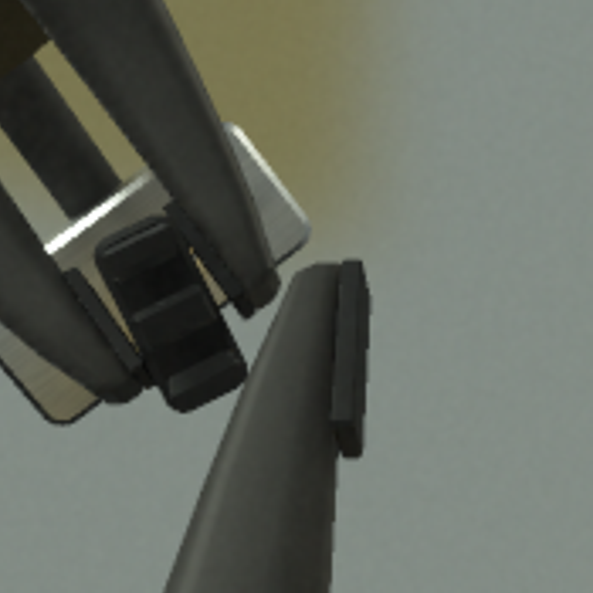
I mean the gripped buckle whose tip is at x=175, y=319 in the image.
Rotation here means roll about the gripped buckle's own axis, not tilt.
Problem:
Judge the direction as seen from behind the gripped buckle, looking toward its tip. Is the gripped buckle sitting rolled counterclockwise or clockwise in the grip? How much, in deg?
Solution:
Counterclockwise, 9°

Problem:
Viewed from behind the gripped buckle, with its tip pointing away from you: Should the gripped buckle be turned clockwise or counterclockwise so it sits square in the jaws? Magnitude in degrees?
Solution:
Clockwise, 9°
